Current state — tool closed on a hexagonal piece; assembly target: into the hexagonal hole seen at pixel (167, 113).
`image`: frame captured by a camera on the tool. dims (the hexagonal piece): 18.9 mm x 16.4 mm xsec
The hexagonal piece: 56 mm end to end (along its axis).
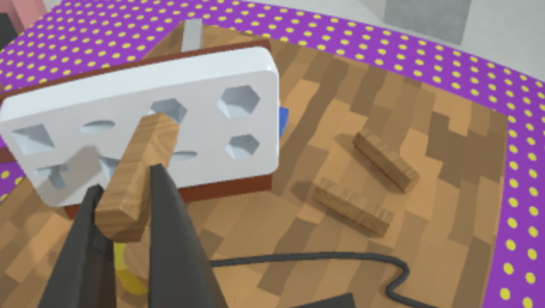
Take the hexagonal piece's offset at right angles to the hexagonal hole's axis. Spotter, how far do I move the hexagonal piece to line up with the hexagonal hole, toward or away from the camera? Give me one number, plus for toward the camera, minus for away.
-17.9 mm

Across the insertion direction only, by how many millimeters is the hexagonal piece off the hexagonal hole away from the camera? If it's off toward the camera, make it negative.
-17.9 mm

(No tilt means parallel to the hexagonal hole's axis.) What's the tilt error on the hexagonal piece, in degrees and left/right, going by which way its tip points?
17° right

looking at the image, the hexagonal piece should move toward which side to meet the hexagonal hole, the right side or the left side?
the right side

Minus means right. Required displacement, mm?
-4.0 mm

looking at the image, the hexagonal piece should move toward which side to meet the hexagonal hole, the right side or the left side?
the right side

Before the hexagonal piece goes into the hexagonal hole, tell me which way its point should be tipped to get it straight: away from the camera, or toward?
Toward

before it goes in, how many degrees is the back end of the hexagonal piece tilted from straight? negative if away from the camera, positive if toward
+8°

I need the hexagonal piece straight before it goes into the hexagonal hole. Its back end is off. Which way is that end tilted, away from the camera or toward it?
Toward the camera.

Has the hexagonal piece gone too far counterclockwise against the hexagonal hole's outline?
Yes

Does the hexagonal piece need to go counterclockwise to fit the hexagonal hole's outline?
No

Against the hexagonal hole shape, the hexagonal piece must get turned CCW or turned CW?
CW
